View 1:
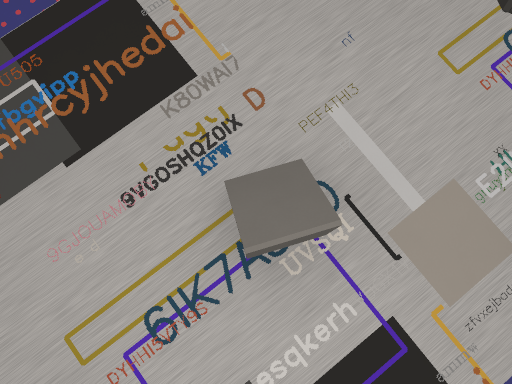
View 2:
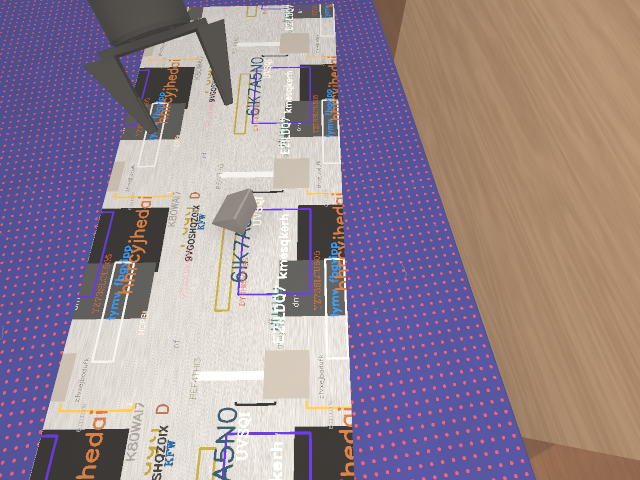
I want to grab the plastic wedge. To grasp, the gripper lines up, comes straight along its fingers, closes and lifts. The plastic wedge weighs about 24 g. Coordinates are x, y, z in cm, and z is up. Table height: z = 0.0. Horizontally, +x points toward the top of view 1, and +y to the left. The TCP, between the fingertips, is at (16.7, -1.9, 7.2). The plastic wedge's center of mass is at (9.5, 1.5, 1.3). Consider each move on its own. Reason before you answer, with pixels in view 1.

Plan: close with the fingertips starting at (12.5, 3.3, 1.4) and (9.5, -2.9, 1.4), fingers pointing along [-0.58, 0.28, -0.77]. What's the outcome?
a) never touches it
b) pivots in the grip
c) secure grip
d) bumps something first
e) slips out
Open fingertips: (235, 144) and (383, 213)
Their height above the table: 1.4 cm
Way in: clear.
The fingers overlap it by 0.3 cm from their tips.
They meet a corner or a slope.
That's too steep for friction to hold.
Answer: e

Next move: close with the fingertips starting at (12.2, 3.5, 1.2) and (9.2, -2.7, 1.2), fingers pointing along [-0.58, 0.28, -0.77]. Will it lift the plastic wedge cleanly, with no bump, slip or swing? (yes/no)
Open fingertips: (231, 152) and (379, 221)
Their height above the table: 1.2 cm
Way in: clear.
The fingers overlap it by 0.7 cm from their tips.
They meet a corner or a slope.
That's too steep for friction to hold.
Answer: no
